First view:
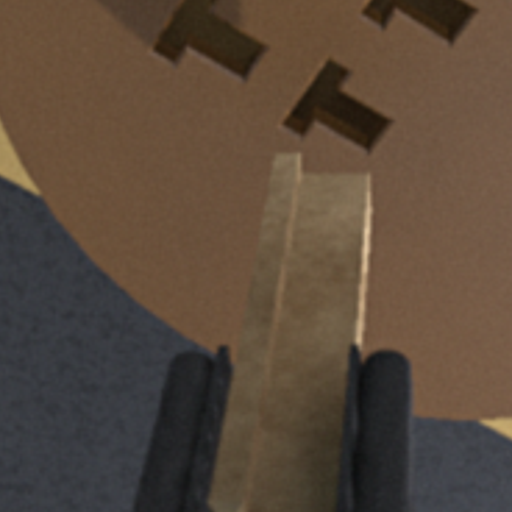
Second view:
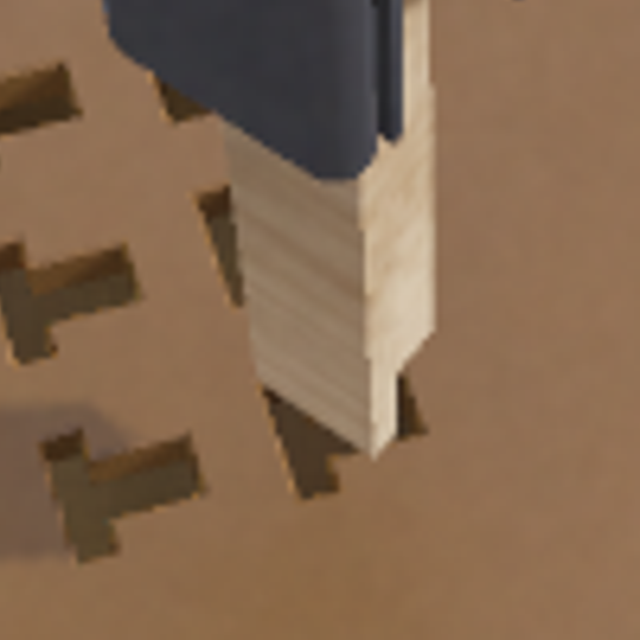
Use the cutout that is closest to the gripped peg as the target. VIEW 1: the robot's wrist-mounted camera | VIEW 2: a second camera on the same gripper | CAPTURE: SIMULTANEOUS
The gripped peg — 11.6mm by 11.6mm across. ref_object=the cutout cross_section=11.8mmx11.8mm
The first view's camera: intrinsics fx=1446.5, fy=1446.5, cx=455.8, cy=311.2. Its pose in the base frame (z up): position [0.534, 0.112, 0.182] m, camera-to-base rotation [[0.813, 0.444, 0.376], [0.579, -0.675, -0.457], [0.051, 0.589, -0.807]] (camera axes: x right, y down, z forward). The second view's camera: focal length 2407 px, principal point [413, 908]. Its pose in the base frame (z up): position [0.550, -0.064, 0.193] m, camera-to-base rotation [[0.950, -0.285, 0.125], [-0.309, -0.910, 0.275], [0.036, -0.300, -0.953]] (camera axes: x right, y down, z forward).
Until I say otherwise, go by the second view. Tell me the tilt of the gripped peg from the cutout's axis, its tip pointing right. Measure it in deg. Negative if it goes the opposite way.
2

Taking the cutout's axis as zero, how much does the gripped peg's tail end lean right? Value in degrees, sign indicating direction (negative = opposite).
-2

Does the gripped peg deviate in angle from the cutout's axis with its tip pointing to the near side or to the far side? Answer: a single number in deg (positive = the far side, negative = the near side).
1

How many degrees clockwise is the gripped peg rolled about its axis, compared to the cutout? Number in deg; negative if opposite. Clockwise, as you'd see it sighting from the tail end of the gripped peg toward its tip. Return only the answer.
-36

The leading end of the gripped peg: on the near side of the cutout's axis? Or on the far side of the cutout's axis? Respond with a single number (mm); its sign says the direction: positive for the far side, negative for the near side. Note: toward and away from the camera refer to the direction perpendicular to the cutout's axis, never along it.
-3

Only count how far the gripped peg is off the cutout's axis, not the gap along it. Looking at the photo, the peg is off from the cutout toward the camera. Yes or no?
Yes

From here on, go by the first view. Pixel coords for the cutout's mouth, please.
[341, 115]

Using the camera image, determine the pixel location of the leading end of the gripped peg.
[324, 190]

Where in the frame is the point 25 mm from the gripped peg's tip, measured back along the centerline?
[310, 301]

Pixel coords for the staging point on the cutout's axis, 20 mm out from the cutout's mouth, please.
[339, 193]

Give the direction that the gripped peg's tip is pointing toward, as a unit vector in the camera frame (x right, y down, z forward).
[-0.01, -0.57, 0.82]

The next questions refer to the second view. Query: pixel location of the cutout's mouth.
[345, 421]

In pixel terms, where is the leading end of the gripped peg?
[359, 369]

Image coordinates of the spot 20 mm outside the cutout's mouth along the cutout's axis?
[348, 293]

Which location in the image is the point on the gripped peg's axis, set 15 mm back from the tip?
[353, 267]

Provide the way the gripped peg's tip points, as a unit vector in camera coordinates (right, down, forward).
[0.01, 0.28, 0.96]

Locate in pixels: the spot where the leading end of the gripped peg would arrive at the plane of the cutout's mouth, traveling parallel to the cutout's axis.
[357, 456]

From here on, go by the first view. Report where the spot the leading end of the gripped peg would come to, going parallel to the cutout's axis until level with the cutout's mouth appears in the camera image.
[327, 134]

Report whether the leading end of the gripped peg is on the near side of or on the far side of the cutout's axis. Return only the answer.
Far side

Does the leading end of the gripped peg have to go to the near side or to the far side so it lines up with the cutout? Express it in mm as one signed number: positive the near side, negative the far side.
3

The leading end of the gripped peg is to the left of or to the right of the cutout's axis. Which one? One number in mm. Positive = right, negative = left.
-2
